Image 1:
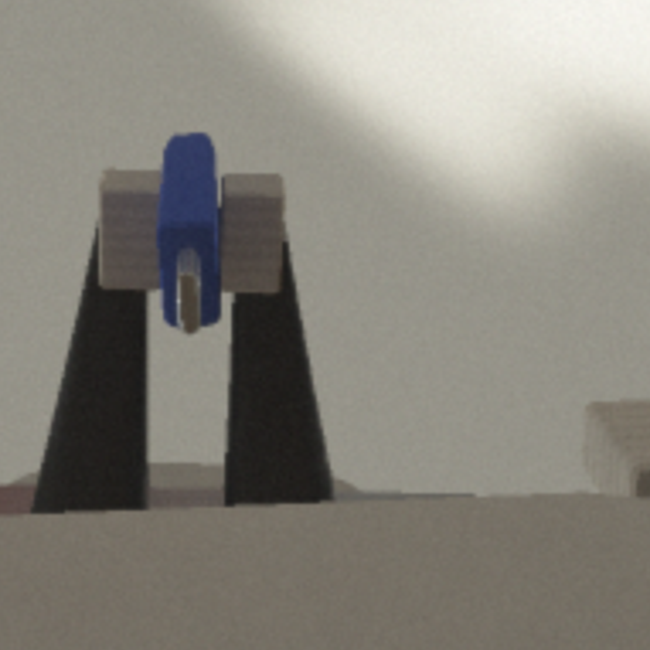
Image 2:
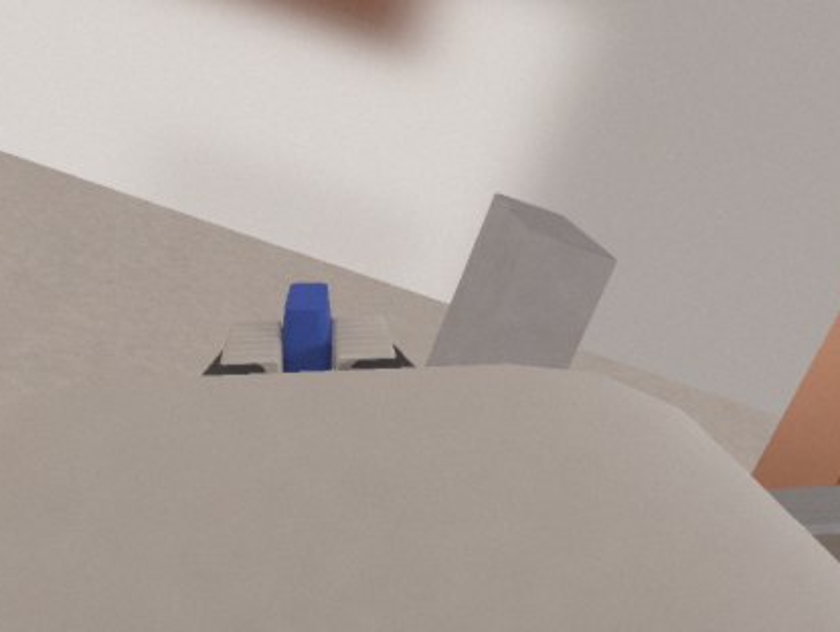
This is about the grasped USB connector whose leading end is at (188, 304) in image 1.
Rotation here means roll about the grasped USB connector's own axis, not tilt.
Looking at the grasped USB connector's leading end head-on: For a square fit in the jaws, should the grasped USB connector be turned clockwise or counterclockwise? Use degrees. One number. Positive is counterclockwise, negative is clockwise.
-5

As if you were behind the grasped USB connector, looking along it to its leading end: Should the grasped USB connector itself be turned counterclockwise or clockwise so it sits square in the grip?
Counterclockwise

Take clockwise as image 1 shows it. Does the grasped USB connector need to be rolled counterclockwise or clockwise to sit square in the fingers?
Clockwise
